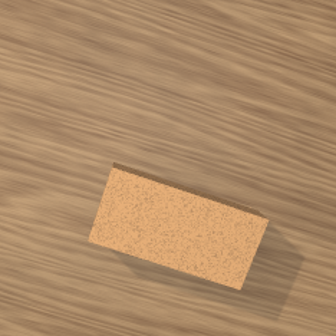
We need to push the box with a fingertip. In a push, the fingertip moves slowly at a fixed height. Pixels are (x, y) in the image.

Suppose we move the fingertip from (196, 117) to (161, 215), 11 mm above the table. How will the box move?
It slides, and turns counterclockwise by about 30° (seen from above).
